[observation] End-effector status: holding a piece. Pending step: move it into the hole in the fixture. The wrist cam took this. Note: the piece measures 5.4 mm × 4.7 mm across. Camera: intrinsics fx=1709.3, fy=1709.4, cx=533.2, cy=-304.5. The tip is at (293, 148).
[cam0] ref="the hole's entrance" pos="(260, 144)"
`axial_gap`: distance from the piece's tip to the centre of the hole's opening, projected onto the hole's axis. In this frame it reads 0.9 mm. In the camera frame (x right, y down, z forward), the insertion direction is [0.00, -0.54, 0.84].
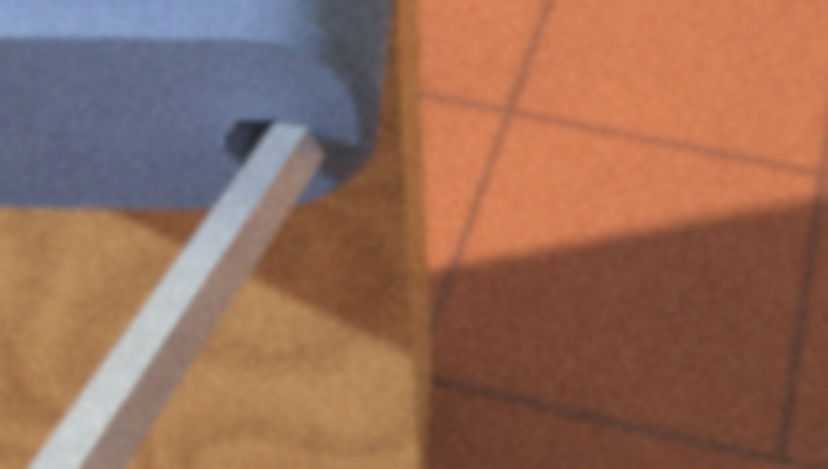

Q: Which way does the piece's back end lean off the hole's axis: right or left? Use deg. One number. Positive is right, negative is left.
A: -16
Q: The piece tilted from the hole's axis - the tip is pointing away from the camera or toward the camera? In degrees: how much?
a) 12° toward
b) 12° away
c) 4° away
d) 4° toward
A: b
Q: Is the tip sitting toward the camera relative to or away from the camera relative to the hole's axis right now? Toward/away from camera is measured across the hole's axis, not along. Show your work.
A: Tip at (293, 148), hole at (260, 144)
Gap along the axis ≈ 0.9 mm
Pushed straight in, it lands at (294, 139)
Its miss has a component of 9.6 px toward the camera
Scale that way ≈ 8.7 px/mm
Offset = 9.6 / 8.7 = 1.1 mm
=> toward
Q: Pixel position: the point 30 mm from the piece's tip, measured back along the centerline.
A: (122, 403)
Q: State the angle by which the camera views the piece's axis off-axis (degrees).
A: 38°
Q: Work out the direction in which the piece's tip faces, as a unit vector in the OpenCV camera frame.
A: [0.23, -0.29, 0.93]
